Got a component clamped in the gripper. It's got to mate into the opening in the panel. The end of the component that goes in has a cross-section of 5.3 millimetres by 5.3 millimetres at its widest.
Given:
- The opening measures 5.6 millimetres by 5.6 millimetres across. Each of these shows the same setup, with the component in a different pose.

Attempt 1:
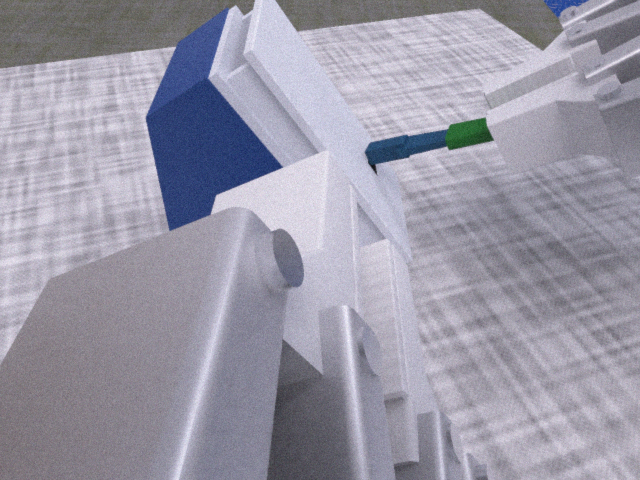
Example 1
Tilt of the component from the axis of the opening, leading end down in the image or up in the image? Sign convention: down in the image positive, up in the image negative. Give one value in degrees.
-14.9

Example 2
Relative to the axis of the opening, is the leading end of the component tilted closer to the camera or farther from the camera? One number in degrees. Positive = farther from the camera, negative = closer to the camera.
13.7

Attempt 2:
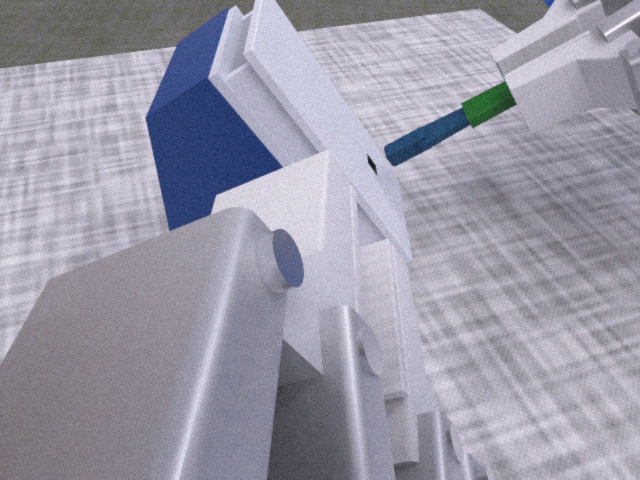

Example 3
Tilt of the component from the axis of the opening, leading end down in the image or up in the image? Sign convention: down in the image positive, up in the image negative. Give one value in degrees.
0.0

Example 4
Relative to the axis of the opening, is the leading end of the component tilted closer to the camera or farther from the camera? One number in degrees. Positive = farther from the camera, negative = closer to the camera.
0.0

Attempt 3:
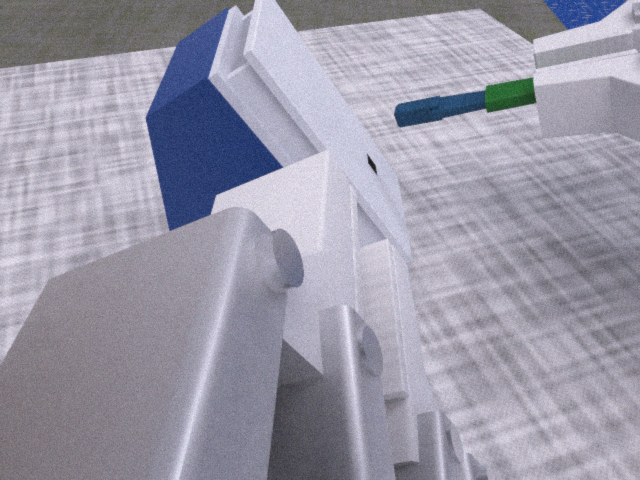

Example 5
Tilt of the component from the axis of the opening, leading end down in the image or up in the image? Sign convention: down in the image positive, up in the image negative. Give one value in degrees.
-17.8

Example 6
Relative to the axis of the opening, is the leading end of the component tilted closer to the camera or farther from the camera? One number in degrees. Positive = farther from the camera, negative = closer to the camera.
7.5

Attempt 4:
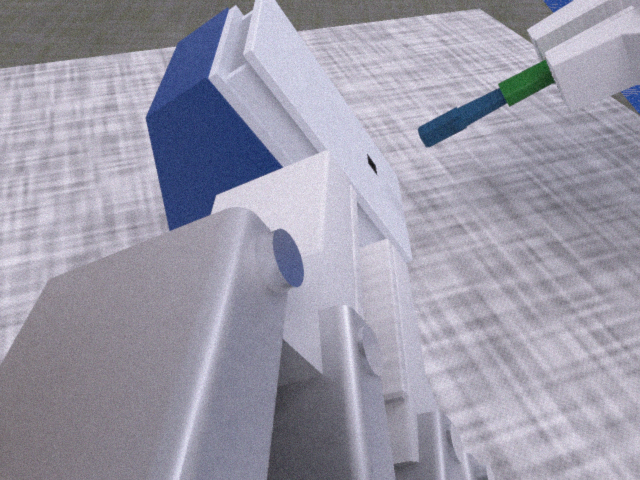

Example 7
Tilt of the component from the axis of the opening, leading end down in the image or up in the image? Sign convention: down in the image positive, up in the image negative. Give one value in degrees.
0.0

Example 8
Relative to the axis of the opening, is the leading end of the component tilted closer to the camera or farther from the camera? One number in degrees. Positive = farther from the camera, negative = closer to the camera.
0.0

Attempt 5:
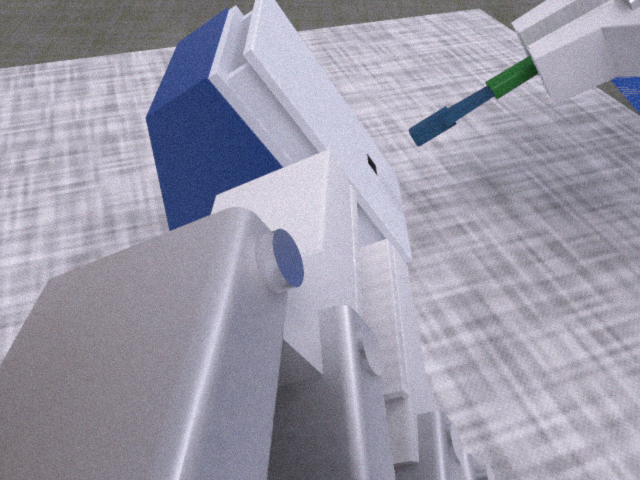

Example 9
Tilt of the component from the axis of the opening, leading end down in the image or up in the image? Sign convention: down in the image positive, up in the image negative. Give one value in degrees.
3.5

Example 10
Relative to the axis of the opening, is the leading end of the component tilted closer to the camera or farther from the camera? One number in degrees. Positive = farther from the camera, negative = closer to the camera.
-5.2
